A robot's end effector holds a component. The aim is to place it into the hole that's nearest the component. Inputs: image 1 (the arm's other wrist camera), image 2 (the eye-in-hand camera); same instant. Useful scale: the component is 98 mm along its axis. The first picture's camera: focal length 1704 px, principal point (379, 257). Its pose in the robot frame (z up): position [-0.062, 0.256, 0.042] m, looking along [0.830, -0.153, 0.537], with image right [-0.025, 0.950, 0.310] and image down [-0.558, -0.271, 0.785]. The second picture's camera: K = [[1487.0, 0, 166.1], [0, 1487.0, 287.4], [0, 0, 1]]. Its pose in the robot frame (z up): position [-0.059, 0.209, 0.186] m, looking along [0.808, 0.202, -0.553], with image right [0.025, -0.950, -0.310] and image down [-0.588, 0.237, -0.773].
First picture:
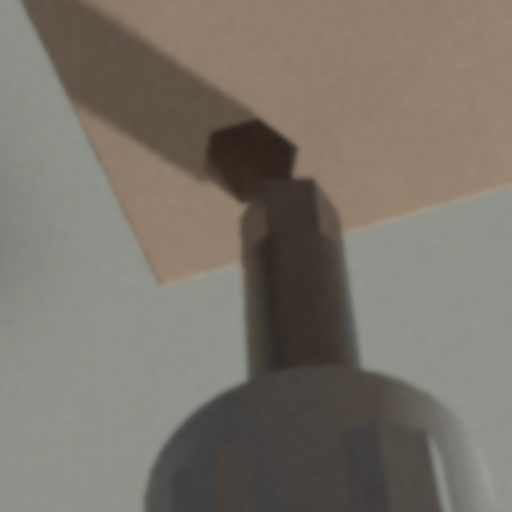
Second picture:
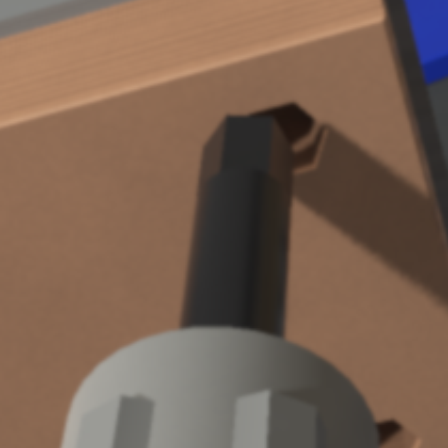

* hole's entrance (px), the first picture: (250, 161)
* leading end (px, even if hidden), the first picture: (289, 213)
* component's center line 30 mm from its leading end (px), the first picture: (309, 418)
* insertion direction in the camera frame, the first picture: [-0.03, -0.56, 0.83]
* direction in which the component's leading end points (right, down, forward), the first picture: [-0.09, -0.51, 0.85]
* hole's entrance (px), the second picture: (282, 141)
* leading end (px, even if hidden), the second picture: (248, 146)
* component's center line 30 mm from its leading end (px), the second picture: (229, 354)
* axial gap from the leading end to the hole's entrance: 4.9 mm
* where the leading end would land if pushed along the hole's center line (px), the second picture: (247, 120)
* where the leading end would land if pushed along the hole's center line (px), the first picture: (290, 183)

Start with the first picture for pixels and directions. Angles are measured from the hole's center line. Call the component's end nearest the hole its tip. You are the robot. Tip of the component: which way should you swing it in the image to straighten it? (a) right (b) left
a

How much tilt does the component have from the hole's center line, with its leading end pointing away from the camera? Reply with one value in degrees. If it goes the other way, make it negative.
3

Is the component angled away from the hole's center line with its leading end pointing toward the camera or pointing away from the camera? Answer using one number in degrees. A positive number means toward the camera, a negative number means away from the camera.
-3

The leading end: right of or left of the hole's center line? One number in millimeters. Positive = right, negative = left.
3.7

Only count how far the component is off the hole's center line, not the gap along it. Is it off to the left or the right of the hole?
right

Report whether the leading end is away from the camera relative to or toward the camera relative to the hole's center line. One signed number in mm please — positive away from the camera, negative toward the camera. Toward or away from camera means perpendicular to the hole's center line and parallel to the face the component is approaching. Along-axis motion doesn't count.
2.0

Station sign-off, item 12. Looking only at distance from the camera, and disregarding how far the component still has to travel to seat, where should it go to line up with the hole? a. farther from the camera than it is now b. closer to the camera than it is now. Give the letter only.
b

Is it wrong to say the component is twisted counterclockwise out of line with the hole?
Yes

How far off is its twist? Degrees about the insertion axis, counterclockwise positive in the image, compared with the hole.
-18

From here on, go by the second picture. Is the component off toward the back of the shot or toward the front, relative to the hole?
Toward the front

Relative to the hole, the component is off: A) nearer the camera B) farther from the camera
A
